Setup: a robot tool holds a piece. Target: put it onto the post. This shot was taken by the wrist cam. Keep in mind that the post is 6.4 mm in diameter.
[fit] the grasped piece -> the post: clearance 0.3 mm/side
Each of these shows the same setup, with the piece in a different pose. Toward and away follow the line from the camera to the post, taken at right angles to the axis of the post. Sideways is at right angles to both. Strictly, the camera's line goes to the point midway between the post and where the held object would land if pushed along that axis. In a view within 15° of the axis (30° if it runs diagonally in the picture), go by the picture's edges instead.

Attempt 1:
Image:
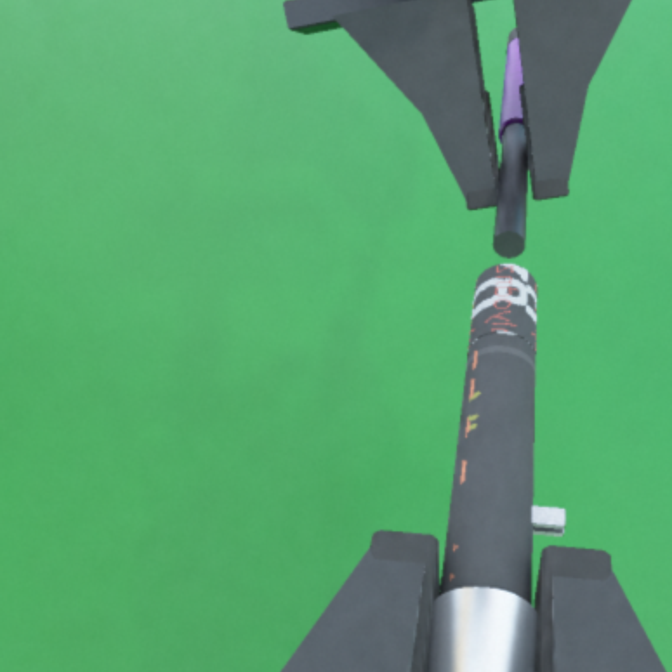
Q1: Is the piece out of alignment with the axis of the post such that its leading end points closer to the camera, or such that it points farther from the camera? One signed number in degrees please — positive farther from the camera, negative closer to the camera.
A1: 0
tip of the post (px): x=509, y=245
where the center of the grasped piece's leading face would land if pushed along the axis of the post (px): x=509, y=245
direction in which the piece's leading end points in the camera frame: [0.11, -0.66, 0.75]
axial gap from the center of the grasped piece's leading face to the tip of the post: 13.7 mm

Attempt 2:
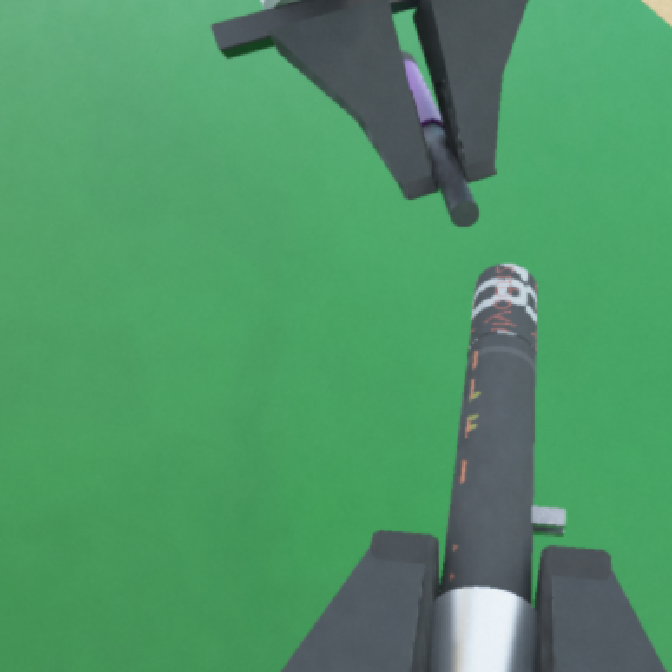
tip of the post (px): x=465, y=214
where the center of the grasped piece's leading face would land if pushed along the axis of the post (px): x=472, y=210
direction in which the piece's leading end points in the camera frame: [0.11, -0.66, 0.75]
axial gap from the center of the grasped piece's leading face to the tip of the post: 31.5 mm

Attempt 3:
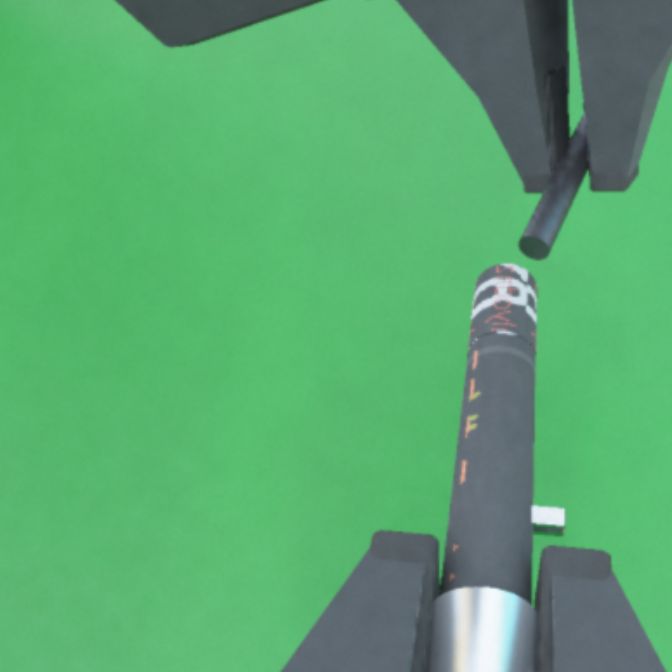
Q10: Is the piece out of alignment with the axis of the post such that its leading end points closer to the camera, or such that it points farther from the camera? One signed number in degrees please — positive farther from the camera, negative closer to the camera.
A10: 16
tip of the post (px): x=533, y=248
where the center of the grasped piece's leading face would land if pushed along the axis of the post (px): x=531, y=237
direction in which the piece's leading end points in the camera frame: [0.11, -0.66, 0.75]
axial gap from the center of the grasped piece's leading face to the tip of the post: 13.7 mm

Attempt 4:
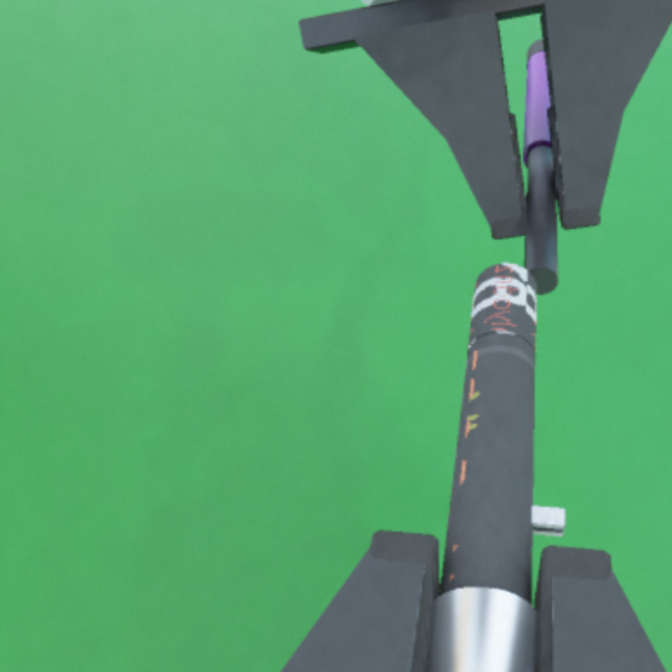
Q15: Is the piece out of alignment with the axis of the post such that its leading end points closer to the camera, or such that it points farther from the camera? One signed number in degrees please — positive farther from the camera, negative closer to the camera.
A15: 0
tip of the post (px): x=540, y=281
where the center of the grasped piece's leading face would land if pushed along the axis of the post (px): x=506, y=278
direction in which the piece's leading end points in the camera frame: [0.11, -0.66, 0.75]
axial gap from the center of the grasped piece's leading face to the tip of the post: 2.6 mm

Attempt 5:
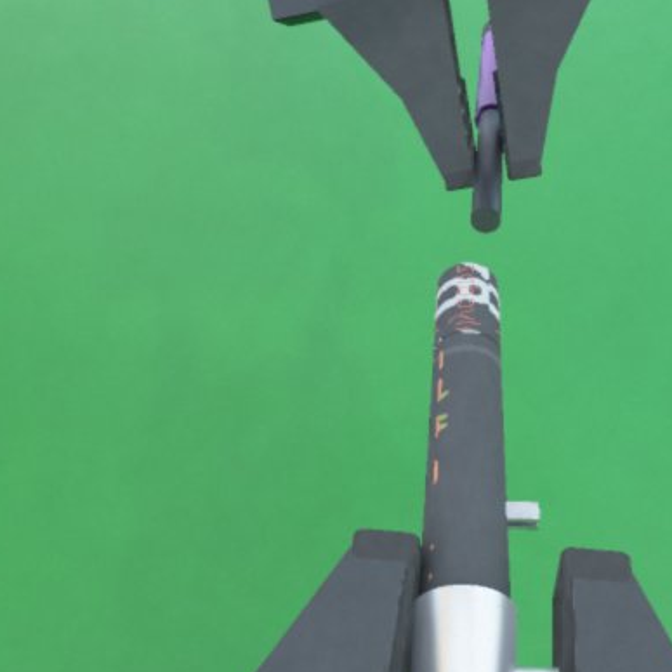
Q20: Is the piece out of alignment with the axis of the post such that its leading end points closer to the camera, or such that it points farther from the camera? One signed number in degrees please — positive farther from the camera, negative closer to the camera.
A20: 0
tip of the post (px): x=485, y=220
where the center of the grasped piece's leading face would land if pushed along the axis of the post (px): x=473, y=215
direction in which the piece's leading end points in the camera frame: [0.04, -0.66, 0.75]
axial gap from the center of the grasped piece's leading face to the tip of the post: 24.2 mm

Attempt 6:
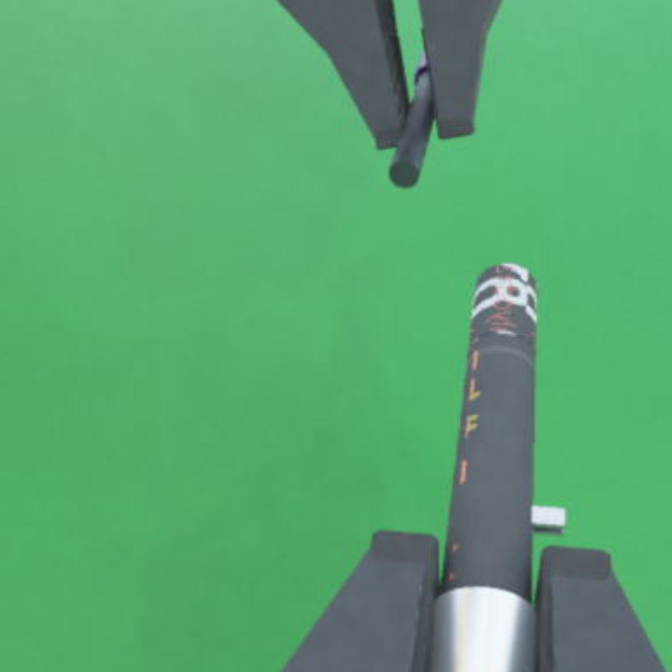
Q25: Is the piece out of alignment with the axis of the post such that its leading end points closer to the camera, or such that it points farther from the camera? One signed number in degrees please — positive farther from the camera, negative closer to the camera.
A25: 0
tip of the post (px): x=403, y=174
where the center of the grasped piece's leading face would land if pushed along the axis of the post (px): x=511, y=209
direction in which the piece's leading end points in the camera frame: [0.11, -0.66, 0.75]
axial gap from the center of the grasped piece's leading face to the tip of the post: 26.8 mm

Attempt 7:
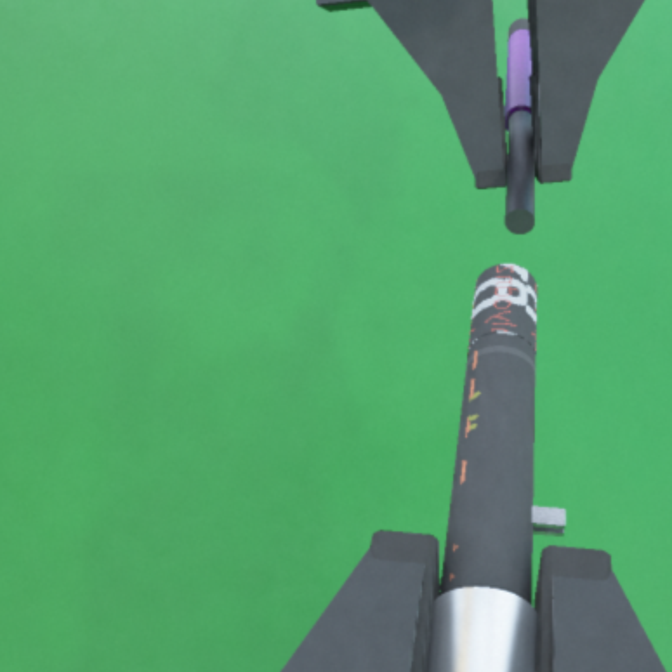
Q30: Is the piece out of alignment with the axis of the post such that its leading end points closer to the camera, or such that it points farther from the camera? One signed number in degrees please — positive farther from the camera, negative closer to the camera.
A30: 0
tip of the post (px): x=519, y=222
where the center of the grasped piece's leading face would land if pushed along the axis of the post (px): x=508, y=210
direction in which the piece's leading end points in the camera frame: [0.11, -0.66, 0.75]
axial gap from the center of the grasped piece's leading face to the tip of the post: 26.1 mm

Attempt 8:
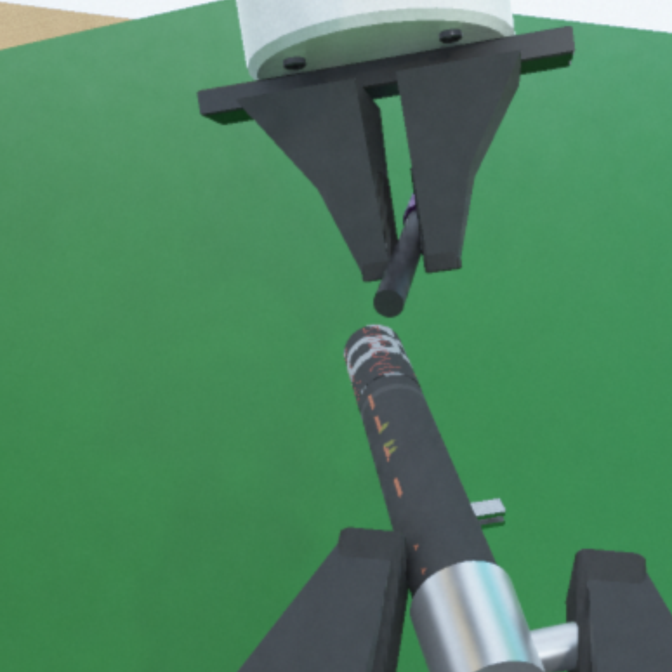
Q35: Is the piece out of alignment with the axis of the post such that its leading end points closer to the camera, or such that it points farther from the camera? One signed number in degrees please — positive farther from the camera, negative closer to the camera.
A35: 9
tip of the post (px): x=388, y=303
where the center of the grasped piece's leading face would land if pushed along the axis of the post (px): x=384, y=320
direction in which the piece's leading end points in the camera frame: [-0.24, -0.45, 0.86]
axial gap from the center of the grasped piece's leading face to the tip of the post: 12.2 mm
